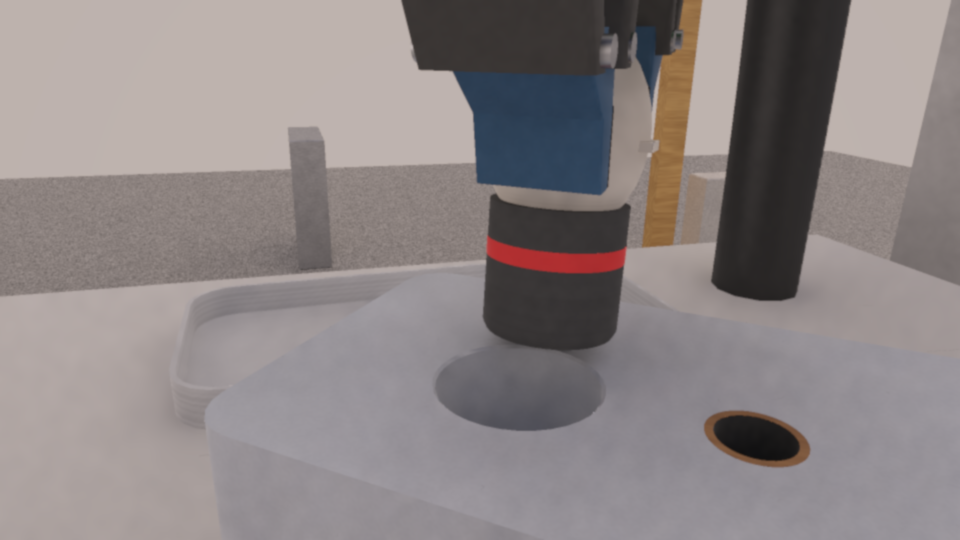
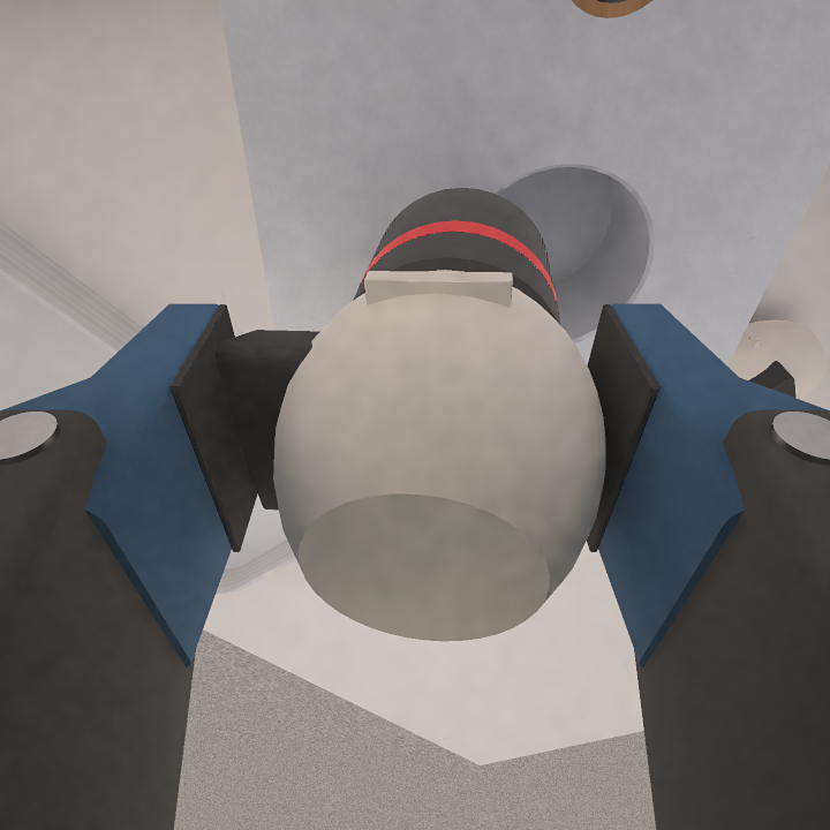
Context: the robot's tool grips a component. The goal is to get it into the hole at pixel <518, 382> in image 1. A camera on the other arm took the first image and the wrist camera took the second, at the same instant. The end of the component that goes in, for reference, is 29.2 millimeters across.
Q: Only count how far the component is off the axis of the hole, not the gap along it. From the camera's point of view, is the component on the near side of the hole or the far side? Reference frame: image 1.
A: The far side.
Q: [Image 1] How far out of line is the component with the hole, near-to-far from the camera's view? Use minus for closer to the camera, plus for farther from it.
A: +16 mm
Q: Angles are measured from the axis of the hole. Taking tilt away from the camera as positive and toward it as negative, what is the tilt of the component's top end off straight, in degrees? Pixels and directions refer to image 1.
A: +5°
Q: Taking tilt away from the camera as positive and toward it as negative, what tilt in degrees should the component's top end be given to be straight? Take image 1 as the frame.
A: -5°
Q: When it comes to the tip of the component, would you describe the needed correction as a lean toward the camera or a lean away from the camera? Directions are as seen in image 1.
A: Away
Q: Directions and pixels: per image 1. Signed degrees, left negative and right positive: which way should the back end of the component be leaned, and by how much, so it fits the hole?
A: -2°
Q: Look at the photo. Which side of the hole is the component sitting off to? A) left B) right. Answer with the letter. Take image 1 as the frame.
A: B
